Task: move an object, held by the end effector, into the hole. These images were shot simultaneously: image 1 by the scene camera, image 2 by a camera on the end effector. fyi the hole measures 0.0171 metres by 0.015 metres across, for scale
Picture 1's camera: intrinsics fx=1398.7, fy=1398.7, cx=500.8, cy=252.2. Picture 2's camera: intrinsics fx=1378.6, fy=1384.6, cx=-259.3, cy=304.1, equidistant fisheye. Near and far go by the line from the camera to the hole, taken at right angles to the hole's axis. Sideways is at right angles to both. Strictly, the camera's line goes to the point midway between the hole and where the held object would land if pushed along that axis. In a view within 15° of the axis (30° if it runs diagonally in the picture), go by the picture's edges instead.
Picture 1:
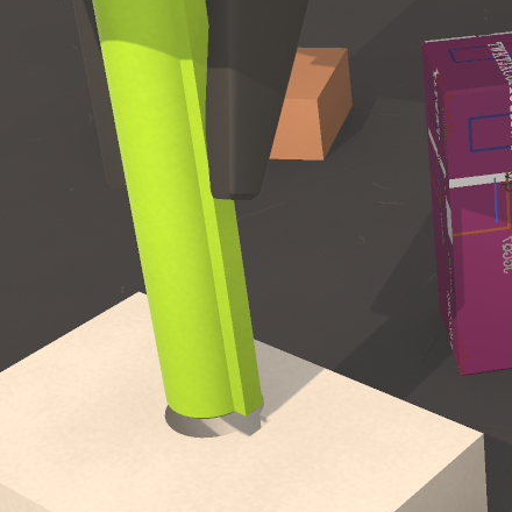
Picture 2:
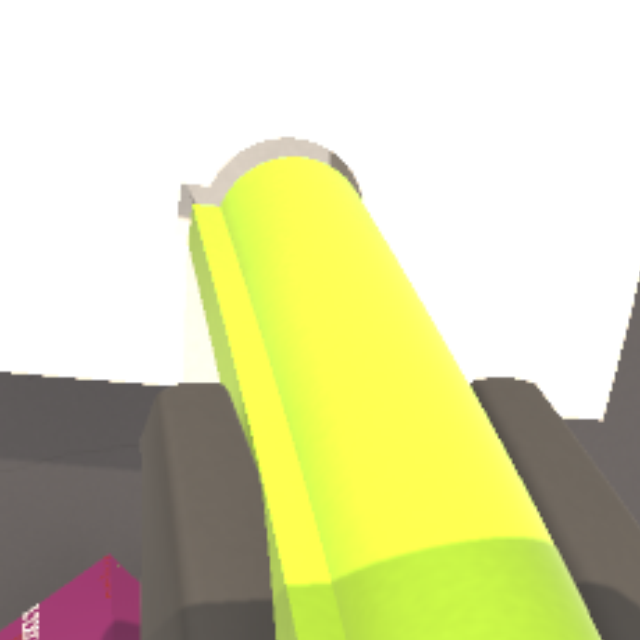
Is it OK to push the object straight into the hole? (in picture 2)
Yes. It's lined up and straight, so push it straight in.
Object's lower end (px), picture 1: (212, 394)
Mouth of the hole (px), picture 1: (214, 407)
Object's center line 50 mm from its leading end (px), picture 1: (162, 91)
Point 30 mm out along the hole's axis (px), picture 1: (185, 236)
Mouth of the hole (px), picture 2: (283, 219)
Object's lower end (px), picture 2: (289, 229)
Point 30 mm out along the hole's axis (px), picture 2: (349, 368)
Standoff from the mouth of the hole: 2.3 mm
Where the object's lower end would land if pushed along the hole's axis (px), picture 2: (285, 220)
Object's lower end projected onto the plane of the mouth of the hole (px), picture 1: (214, 406)
